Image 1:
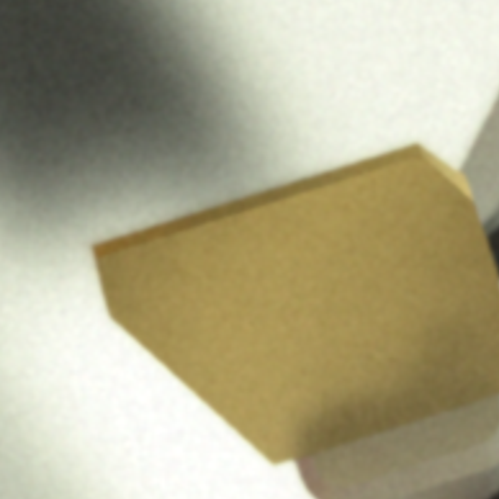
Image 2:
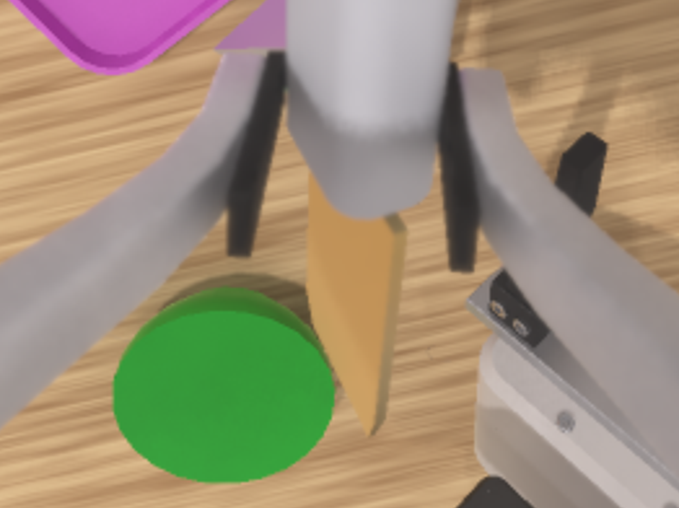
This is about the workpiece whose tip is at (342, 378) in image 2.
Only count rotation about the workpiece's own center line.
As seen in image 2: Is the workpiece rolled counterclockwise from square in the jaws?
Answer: yes
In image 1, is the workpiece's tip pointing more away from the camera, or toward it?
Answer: toward
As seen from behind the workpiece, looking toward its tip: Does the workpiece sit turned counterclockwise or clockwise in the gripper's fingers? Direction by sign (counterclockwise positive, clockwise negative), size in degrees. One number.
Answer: 28
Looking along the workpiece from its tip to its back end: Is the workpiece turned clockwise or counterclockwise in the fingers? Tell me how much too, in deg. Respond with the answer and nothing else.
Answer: clockwise, 28 degrees
